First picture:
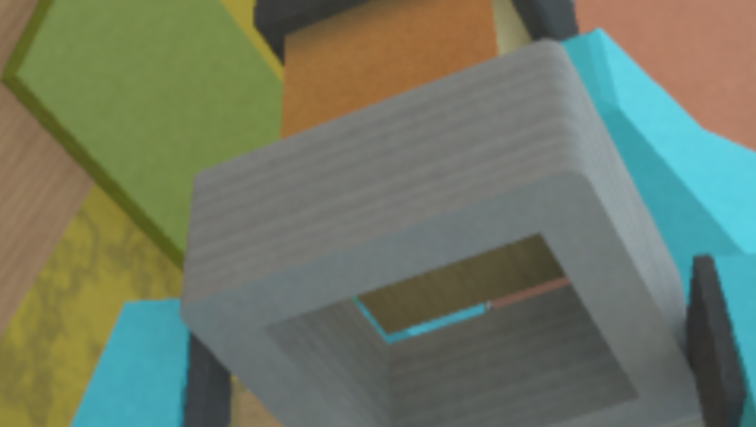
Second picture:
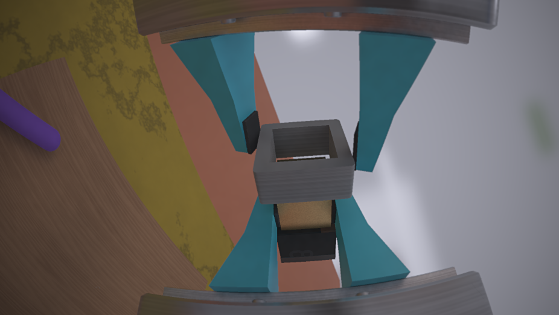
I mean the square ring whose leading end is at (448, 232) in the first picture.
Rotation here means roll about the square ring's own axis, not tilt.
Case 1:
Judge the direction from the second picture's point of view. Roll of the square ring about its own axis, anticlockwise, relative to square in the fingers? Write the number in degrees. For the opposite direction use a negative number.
21.3

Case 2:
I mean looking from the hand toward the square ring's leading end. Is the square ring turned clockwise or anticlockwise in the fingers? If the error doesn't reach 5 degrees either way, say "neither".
Anticlockwise

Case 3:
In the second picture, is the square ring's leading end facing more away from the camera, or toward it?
Away

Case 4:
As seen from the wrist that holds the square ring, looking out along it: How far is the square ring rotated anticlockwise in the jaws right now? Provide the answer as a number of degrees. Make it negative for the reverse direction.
21.3
